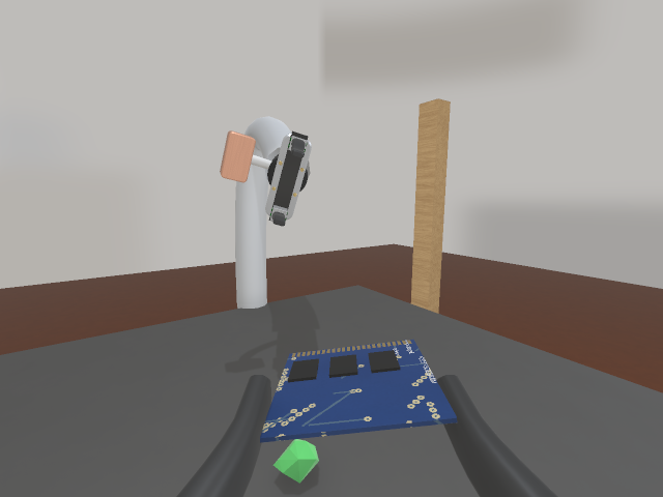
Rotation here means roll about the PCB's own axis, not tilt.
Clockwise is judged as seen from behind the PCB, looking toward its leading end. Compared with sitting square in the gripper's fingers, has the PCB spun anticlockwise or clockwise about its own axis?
anticlockwise

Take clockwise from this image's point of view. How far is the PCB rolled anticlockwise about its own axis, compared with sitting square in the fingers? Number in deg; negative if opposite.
8
